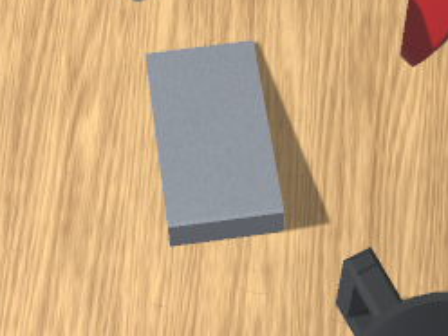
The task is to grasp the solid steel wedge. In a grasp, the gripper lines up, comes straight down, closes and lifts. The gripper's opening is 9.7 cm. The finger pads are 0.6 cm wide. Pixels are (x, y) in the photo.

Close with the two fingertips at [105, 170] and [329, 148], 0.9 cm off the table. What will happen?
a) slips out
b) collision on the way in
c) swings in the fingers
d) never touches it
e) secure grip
e
